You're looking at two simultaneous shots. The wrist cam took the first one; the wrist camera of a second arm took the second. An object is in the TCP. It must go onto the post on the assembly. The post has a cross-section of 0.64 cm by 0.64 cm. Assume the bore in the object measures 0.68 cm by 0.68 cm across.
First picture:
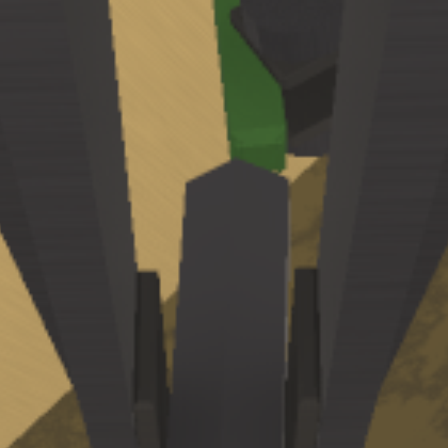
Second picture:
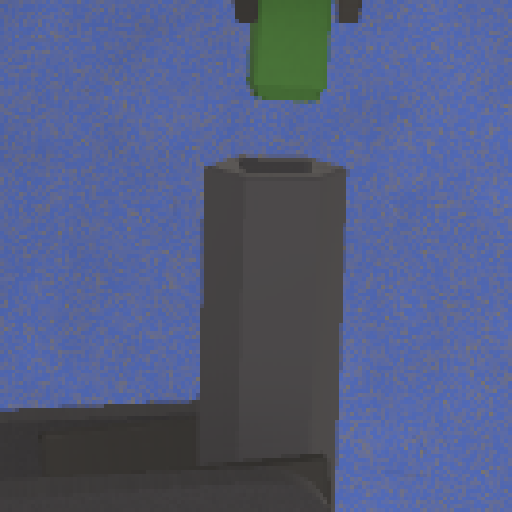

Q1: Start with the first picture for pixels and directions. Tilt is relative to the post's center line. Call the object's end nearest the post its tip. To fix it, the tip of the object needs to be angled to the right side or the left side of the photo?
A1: It needs to be angled to the left side.
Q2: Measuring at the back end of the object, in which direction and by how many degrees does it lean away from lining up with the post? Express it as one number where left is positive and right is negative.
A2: +7°
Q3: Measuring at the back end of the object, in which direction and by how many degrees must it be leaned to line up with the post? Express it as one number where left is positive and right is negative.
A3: -7°
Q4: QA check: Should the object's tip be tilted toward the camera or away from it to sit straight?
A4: The tip should be tilted 2° away from the camera.
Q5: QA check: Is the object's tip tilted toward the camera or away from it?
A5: The tip is tilted 2° toward the camera.
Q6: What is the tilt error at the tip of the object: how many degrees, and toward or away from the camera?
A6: 2° toward the camera
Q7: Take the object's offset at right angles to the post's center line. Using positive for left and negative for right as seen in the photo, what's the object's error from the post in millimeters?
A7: +2.8 mm
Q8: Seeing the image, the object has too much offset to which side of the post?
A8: The left
